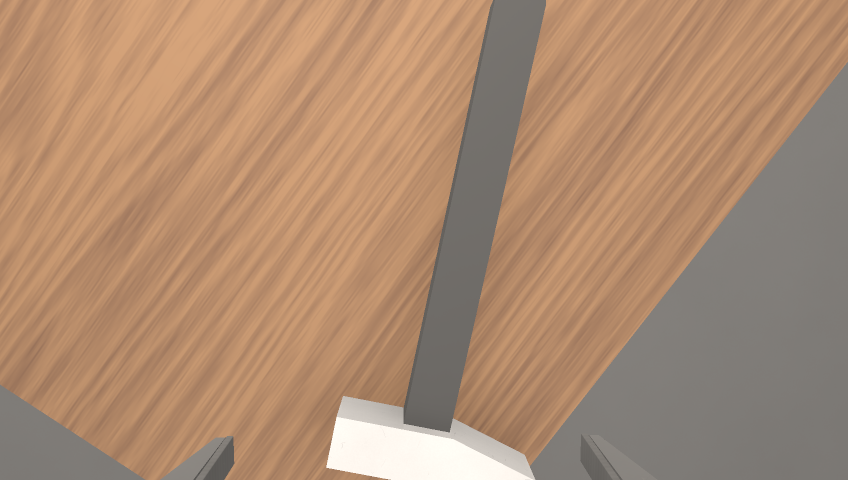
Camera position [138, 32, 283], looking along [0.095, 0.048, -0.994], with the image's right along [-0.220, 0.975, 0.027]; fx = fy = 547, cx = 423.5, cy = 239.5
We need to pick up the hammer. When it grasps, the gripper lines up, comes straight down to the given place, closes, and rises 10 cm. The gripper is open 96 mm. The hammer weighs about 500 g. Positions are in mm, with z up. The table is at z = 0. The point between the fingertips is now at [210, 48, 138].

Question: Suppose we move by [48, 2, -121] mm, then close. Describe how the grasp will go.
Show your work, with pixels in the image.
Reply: Open fingertips: [296, 423] and [486, 422]
Their height above the table: 17 mm
Way in: clear.
The fingers overlap it by 10 mm from their tips.
Width at the pads: 59 mm
Once gripped, the pads press on it about 10° from head-on.
Weight: about 500 g
Center of mass: [420, 418], 11 mm horizontally from the middle of where it's gripped
The pads can hold that.
Answer: It's held firmly, and lifts cleanly.

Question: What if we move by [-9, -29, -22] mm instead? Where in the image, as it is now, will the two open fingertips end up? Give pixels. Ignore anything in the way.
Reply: [171, 369] and [478, 367]
